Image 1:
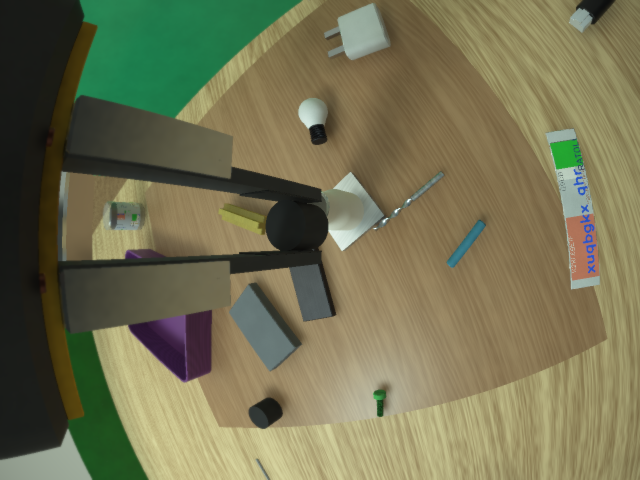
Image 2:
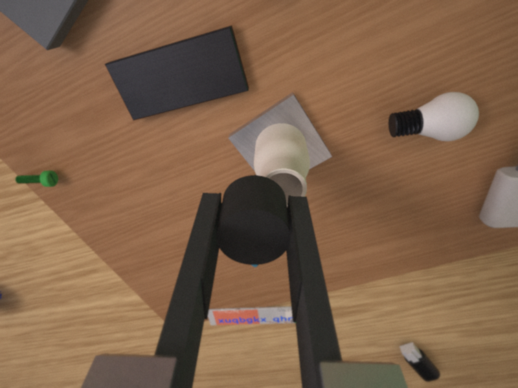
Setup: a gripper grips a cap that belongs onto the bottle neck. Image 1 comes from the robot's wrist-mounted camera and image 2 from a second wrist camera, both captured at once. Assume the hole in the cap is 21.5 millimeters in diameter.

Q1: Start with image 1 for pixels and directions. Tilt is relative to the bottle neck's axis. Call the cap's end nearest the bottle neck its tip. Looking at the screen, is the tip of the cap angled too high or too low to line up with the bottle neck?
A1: Too low
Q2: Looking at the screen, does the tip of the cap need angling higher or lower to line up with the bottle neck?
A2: Higher
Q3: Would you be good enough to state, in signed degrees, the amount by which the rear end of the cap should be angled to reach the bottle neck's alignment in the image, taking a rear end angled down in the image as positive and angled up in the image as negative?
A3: +2°
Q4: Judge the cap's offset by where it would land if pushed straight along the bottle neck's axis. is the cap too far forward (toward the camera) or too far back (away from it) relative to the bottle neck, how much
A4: too far forward, 2.6 mm
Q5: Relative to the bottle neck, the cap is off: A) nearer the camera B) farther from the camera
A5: A
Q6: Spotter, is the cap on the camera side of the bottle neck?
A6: Yes
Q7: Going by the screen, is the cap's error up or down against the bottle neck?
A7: The error is down on the screen.
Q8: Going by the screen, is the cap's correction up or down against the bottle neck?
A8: The correction is up on the screen.
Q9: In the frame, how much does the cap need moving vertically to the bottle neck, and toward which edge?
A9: 11.3 mm, toward the top edge
